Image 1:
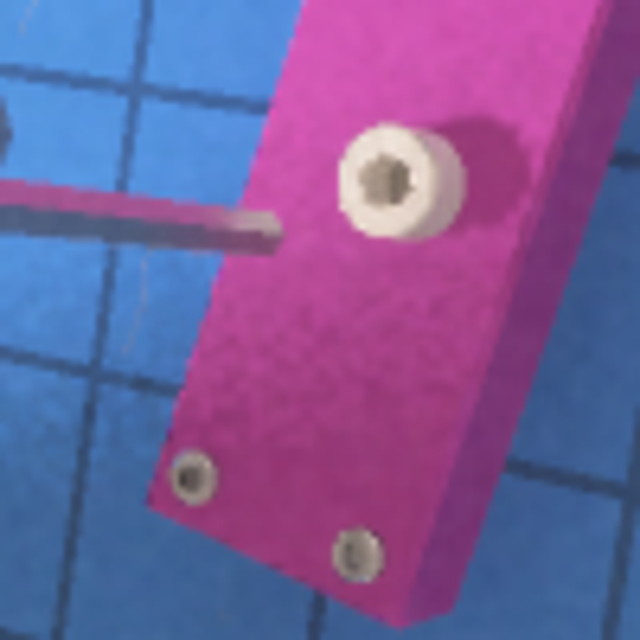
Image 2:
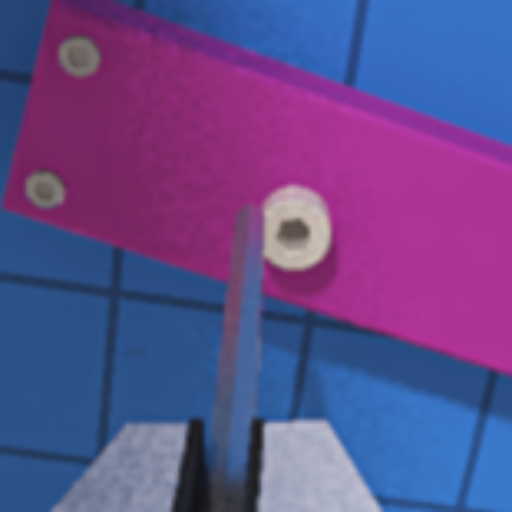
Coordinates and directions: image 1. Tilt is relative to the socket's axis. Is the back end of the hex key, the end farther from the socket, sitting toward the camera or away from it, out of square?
Toward the camera
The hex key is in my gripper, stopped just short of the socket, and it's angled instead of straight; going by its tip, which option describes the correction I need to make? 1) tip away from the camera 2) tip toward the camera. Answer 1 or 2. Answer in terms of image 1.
2
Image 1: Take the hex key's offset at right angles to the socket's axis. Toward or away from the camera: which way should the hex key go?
Toward the camera
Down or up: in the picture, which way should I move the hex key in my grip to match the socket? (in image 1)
up
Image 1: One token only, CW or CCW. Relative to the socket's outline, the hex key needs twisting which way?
CW
